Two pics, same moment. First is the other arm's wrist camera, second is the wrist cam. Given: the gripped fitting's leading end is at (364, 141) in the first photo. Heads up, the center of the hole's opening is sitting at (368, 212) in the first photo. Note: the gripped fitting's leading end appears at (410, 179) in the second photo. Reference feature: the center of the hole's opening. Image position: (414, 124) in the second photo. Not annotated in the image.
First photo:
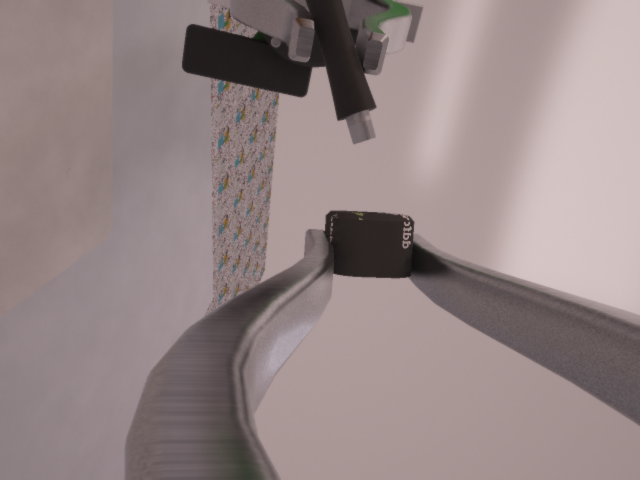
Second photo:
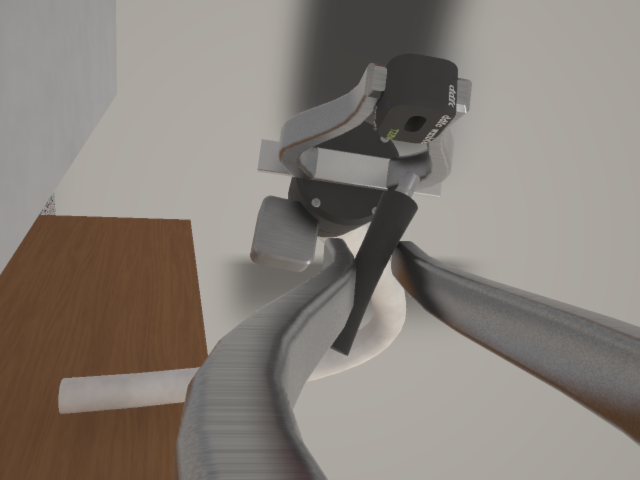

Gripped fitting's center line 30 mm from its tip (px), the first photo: (334, 36)
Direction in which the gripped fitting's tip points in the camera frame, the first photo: [0.30, 0.94, 0.14]
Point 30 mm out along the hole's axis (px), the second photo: (408, 215)
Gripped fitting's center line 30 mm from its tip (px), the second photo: (366, 269)
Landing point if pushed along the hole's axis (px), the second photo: (414, 116)
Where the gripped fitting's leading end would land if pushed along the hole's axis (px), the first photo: (360, 211)
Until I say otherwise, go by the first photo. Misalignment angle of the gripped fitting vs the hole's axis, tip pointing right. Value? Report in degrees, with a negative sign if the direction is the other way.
19.6
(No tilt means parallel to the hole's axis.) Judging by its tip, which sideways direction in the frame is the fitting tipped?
Right
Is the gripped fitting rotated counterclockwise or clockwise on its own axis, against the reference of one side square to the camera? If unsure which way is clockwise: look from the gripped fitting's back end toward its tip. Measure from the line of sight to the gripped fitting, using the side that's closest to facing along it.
Counterclockwise
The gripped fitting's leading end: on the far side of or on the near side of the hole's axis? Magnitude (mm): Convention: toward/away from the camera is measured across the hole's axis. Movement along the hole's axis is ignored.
Far side, 4.1 mm
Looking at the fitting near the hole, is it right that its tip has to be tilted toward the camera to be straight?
Yes
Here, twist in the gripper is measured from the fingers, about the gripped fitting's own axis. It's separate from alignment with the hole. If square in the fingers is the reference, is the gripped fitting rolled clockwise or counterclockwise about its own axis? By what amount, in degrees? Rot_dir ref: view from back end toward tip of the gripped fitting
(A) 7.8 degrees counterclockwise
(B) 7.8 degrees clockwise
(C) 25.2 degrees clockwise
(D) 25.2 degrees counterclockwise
A
